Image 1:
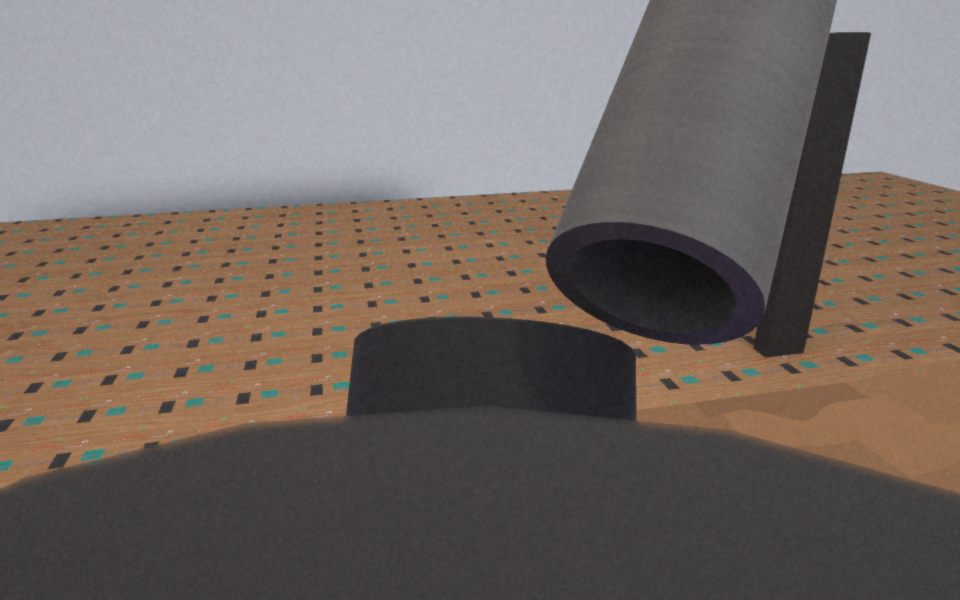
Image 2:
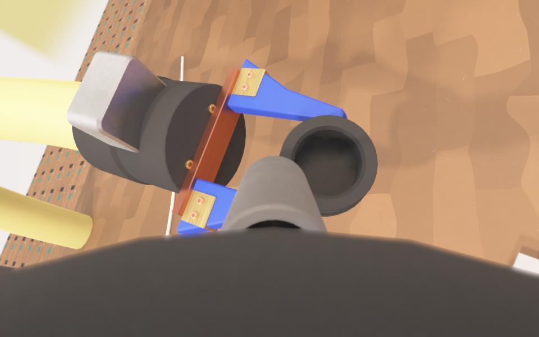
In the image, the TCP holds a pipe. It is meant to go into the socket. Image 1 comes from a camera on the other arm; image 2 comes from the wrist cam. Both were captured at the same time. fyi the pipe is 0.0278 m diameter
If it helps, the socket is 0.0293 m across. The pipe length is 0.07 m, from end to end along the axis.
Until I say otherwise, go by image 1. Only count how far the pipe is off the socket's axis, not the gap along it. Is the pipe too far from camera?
No
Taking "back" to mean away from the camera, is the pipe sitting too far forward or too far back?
too far forward
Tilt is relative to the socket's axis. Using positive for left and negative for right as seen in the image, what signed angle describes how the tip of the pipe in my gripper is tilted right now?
18°
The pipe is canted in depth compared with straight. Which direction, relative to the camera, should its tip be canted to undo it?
Away from the camera
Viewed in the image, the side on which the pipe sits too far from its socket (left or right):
Right
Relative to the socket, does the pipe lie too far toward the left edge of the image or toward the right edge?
It lies too far toward the right edge.
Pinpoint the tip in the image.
(648,289)
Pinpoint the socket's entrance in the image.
(493,351)
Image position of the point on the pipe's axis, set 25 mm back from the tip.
(695,144)
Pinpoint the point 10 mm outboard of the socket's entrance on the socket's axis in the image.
(496,289)
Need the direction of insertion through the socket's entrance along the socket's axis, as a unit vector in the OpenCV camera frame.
[-0.05, 0.96, -0.28]
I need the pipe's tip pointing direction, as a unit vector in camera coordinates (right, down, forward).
[-0.37, 0.84, -0.40]
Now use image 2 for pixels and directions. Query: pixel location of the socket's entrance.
(328,161)
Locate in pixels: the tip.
(274,189)
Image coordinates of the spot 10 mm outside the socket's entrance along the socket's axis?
(330,156)
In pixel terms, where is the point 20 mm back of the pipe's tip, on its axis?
(274,202)
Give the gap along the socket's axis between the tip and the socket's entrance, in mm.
5.4
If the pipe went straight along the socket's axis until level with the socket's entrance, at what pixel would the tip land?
(274,190)
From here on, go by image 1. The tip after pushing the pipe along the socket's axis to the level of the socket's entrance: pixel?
(649,331)
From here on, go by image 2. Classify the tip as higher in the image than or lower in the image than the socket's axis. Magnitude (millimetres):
12.3 mm lower
